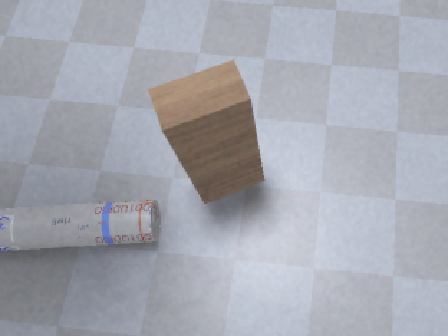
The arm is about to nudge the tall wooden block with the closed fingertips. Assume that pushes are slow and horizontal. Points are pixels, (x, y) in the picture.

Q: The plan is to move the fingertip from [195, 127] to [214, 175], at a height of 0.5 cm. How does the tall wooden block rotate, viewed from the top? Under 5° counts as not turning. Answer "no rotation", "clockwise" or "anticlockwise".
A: anticlockwise

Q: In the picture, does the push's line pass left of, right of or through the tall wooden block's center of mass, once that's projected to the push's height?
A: Left of it
